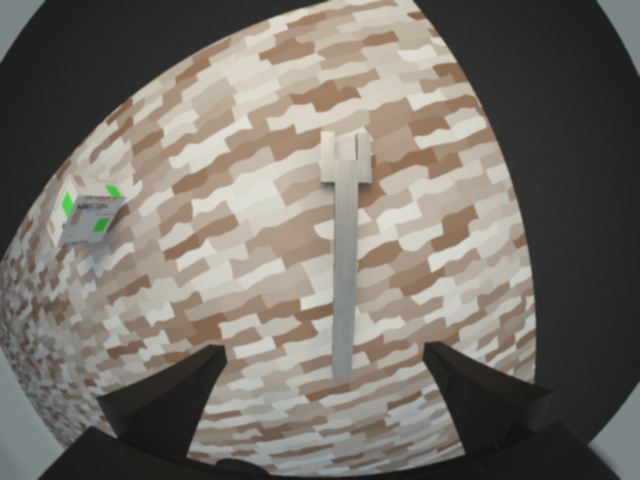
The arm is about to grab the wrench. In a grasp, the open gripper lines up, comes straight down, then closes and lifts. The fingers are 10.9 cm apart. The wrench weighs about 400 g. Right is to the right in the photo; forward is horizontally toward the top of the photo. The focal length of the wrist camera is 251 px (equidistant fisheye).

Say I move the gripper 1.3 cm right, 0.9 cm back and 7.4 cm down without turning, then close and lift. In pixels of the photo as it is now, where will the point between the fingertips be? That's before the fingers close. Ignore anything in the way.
(340, 318)

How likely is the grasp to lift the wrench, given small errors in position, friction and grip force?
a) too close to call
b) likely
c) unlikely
c

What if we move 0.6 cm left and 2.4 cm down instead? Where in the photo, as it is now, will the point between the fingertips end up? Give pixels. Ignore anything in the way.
(315, 337)

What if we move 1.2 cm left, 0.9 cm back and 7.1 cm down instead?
(308, 319)

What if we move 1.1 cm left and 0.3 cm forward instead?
(304, 352)

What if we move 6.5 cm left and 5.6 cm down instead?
(239, 313)
